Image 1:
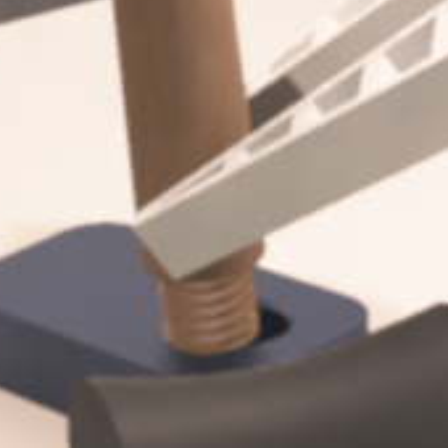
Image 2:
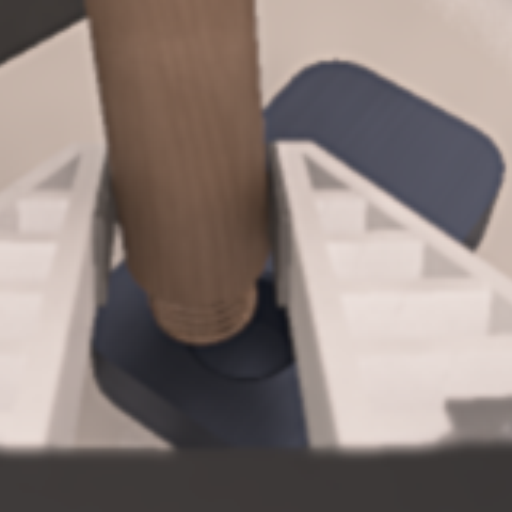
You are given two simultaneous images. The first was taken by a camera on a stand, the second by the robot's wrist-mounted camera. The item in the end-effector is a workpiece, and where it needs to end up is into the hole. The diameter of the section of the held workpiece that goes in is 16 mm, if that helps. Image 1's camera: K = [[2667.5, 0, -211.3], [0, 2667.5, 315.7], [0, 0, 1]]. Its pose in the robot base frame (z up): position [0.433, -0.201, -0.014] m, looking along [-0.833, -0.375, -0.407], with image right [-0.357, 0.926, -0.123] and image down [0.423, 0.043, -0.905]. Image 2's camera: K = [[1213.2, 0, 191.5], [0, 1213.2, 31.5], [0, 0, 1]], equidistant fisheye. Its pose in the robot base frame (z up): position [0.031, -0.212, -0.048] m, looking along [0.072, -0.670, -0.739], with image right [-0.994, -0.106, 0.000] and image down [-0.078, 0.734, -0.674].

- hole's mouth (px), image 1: (237, 321)
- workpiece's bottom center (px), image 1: (212, 334)
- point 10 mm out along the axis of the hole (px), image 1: (233, 267)
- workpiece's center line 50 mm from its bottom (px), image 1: (179, 58)
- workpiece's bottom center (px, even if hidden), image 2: (202, 300)
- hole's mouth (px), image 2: (245, 322)
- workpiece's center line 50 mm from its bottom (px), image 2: (178, 74)
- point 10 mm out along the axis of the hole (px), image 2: (248, 288)
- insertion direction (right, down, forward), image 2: [0.00, 0.67, 0.74]
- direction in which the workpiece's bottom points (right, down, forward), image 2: [0.06, 0.70, 0.71]
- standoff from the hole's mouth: 0.7 mm
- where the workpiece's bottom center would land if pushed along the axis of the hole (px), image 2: (202, 303)
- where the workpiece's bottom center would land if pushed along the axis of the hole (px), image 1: (212, 338)

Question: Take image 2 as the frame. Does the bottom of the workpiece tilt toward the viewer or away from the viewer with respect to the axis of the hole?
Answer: toward

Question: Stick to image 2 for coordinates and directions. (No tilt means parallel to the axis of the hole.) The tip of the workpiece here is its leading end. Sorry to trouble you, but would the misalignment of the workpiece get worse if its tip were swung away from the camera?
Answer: No

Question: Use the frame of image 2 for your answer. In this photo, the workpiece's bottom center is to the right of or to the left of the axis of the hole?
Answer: left

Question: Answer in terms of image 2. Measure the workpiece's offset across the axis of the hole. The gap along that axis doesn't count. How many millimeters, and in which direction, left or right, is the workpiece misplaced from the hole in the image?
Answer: 6.6 mm, left

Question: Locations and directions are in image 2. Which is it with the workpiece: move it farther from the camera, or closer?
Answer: Move it closer to the camera, 3.0 mm.

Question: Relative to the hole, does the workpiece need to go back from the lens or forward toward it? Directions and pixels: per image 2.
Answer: Forward toward the lens, 3.0 mm.

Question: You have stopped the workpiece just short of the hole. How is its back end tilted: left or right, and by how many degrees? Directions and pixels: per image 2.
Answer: Left, 4°

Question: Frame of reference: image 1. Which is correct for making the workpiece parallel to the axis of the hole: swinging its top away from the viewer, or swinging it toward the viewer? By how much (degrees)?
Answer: away, 3°

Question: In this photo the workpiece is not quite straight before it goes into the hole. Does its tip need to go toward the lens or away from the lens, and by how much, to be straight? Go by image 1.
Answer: Toward the lens, 3°

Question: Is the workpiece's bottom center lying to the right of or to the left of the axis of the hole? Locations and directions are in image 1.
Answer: left

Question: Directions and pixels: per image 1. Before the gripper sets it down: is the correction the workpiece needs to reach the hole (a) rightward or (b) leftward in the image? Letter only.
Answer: a
